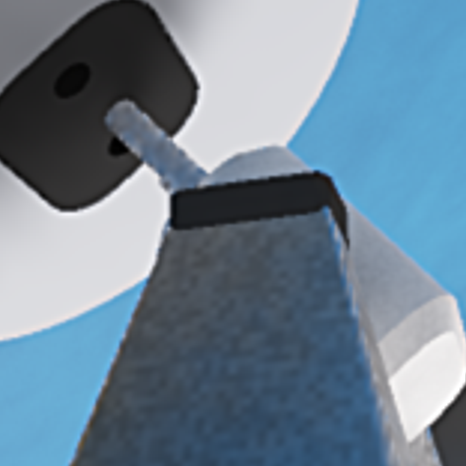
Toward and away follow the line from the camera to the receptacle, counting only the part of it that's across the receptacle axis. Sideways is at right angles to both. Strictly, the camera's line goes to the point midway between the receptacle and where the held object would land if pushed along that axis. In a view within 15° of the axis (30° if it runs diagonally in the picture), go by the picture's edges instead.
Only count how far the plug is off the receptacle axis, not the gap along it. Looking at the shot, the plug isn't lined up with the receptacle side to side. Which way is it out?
Right
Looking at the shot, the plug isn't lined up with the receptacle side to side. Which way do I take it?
Left
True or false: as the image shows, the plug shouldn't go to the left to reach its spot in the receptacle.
False
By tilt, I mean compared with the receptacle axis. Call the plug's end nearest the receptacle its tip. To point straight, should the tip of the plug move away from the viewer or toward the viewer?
toward
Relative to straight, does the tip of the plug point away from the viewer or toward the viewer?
away
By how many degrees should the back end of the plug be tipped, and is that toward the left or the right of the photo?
2°, toward the left.
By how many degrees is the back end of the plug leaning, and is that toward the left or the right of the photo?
2°, toward the right.
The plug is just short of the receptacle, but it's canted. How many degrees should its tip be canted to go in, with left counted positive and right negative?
-2°
